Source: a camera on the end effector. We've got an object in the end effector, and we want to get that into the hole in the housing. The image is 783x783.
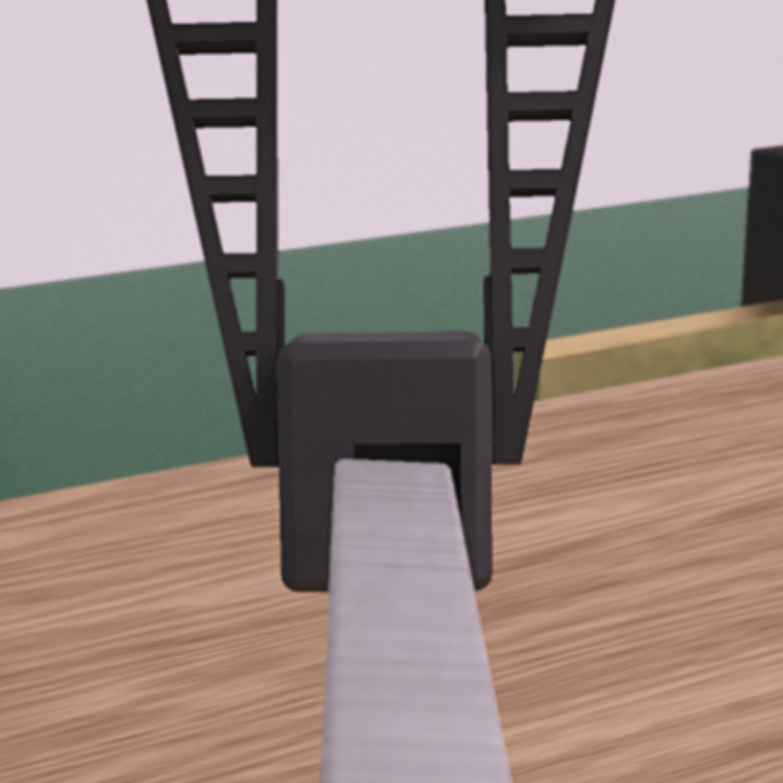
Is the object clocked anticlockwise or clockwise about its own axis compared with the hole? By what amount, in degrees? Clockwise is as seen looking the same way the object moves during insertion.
Clockwise, 3.7°

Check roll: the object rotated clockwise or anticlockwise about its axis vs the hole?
Clockwise

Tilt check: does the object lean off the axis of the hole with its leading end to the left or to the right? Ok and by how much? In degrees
Left, 1.4°

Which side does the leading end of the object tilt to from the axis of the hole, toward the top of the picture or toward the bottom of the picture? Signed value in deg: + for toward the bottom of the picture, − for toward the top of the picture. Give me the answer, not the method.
-8.5

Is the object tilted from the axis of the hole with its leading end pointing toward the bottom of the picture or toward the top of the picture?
Up

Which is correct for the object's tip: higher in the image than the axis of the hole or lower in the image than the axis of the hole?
Higher

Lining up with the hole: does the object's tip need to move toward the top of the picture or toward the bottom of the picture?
Down
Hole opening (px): (407, 496)
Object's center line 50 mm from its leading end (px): (399, 668)
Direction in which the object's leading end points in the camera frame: [0.02, -0.26, 0.97]
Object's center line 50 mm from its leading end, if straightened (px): (388, 597)
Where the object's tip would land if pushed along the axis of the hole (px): (390, 487)
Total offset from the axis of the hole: 2.9 mm
